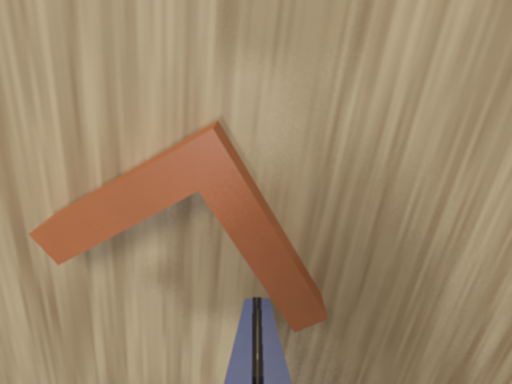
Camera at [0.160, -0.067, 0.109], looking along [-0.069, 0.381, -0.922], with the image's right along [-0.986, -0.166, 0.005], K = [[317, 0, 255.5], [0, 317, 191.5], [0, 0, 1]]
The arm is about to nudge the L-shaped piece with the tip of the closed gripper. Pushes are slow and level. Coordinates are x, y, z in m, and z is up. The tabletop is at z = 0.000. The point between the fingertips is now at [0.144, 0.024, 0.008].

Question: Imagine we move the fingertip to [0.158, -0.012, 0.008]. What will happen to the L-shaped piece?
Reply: It slides, and turns counterclockwise by about 15° (seen from above).

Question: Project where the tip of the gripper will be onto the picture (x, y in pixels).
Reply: [235, 223]

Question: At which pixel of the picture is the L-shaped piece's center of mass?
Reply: [203, 222]

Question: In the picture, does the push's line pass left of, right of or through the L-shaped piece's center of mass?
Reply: Right of it
